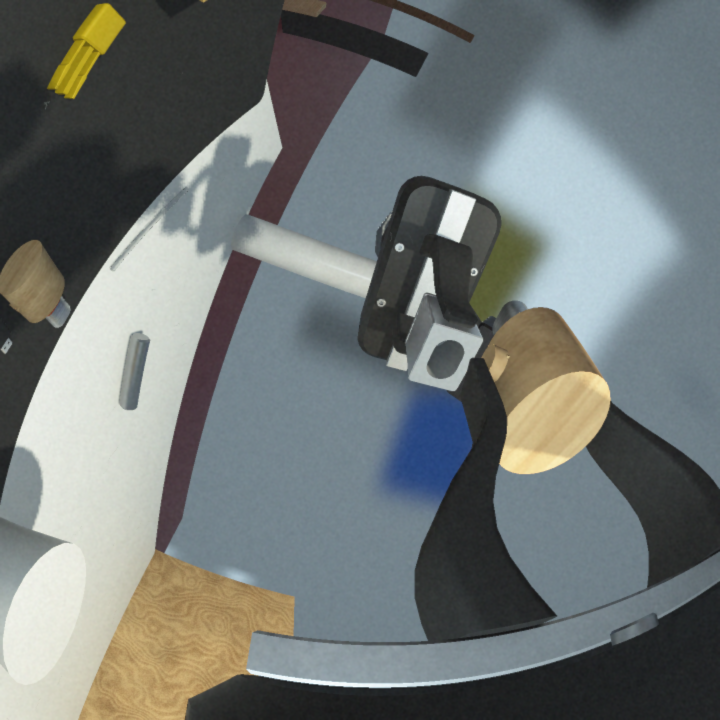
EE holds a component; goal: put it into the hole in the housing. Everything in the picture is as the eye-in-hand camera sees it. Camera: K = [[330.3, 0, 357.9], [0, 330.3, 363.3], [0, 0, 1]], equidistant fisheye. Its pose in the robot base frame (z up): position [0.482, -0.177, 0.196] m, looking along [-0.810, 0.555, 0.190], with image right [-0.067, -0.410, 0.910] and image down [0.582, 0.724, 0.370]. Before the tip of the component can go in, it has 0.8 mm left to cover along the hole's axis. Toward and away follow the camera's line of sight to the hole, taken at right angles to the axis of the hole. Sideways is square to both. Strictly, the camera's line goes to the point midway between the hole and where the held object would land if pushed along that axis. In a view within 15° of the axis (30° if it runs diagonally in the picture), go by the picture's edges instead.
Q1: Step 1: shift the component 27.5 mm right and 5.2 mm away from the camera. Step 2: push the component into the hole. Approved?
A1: Not yet. That move goes the wrong way. Swing the component's tail end 5° right and 5° away from the camera, pivoting on its tip. Turn it 2° counterclockwise, as seen from its tail end. Move the component 27.5 mm left and 5.2 mm away from the camera. Then slide it straight in.
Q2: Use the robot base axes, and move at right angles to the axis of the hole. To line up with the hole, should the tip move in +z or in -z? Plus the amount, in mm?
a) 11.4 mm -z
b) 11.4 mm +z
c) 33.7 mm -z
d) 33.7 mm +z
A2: a
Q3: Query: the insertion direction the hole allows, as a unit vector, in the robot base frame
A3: [-1.00, 0.00, 0.00]
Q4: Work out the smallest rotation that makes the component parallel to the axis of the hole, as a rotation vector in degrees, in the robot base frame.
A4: [0, -7, -2]
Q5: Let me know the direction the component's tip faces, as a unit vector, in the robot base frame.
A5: [-0.99, -0.03, 0.13]
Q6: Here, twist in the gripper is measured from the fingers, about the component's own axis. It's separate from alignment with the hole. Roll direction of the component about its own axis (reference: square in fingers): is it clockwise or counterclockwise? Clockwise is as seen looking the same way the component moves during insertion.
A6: Clockwise
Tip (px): [510, 320]
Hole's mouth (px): [445, 360]
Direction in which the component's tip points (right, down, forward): [0.19, -0.55, 0.81]
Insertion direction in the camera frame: [0.07, -0.58, 0.81]
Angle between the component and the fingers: 9°
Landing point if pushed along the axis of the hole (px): [509, 319]
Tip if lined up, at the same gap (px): [445, 361]
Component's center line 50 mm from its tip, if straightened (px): [569, 423]
